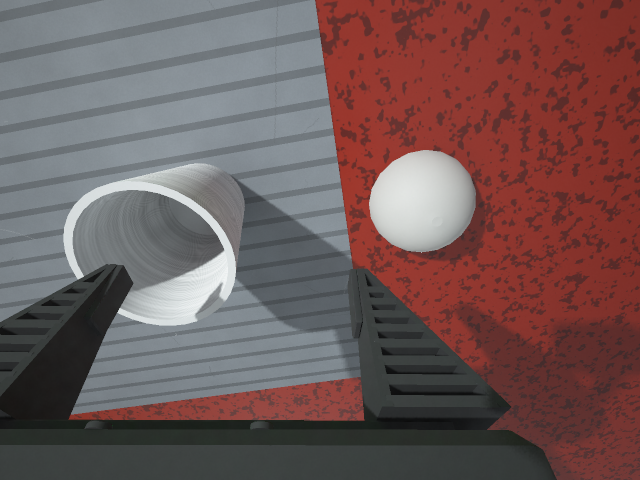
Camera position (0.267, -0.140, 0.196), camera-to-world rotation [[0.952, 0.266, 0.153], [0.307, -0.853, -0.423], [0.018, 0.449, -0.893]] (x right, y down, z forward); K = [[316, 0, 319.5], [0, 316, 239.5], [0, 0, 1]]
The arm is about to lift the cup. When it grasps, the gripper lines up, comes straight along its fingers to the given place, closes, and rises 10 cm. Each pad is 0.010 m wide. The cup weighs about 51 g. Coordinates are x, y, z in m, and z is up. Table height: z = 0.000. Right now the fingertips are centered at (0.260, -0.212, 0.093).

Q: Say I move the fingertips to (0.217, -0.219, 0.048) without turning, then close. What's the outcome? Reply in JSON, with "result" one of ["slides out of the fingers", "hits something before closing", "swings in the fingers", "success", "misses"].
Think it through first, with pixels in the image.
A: Open fingertips: (86, 214) and (255, 218)
Their height above the table: 0.048 m
Way in: clear.
The fingers overlap it by 0.030 m from their tips.
Width at the pads: 0.069 m
Once gripped, the pads press on it about 10° from head-on.
Weight: about 51 g
Center of mass: (185, 224)
The pads can hold that.
Answer: {"result": "success"}

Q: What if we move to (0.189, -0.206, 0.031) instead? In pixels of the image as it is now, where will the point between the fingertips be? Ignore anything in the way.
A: (132, 165)

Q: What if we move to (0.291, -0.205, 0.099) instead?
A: (324, 289)

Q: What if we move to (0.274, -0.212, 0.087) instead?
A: (277, 276)

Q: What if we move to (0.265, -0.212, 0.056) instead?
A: (267, 236)

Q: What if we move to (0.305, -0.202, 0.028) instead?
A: (345, 219)

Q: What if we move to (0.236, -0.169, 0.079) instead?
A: (206, 140)
